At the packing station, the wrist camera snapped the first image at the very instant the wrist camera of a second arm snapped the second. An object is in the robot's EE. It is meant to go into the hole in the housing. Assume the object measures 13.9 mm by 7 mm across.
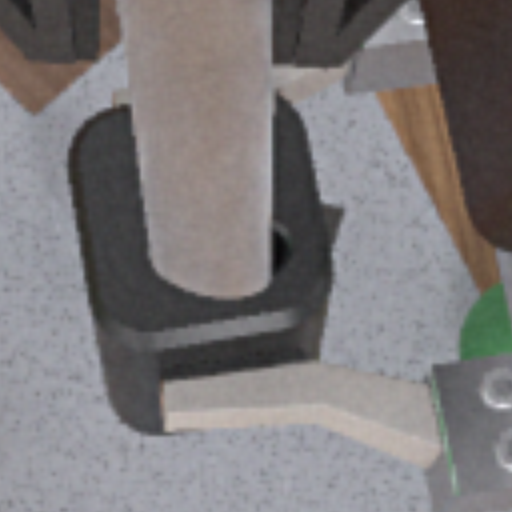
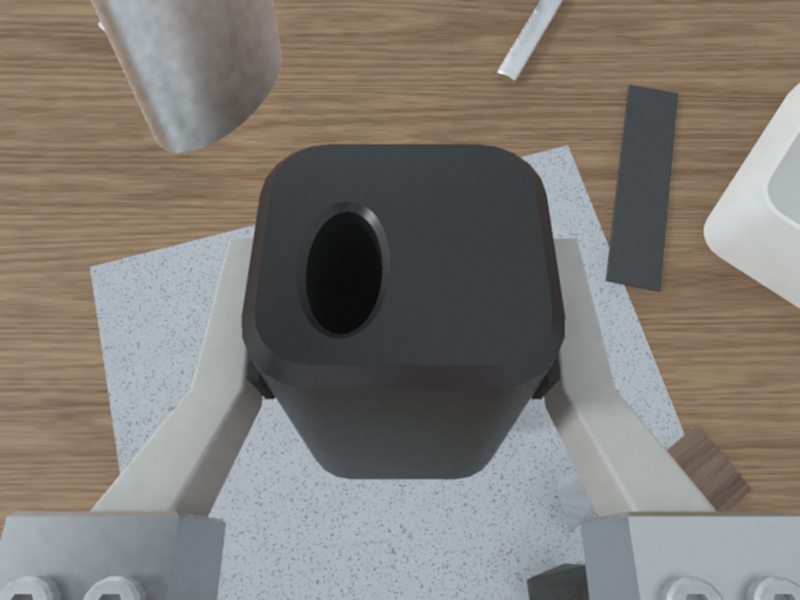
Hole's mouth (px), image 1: (229, 252)
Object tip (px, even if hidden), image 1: (210, 269)
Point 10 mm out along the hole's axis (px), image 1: (229, 226)
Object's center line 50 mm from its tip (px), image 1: (199, 79)
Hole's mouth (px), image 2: (343, 265)
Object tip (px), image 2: (223, 98)
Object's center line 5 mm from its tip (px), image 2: (207, 41)
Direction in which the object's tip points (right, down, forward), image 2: [-0.05, 0.48, 0.88]
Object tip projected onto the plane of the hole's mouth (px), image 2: (273, 235)
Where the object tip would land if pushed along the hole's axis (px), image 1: (210, 316)
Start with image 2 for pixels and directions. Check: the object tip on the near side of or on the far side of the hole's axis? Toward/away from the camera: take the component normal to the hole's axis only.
Far side
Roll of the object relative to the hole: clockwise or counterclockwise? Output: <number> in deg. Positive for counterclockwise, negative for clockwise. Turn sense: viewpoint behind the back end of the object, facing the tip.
-23
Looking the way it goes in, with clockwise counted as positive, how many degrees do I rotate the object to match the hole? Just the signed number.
-23
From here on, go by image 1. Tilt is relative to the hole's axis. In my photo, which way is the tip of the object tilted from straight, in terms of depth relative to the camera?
Toward the camera
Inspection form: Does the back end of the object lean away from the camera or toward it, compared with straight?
The back end leans 3° away from the camera.
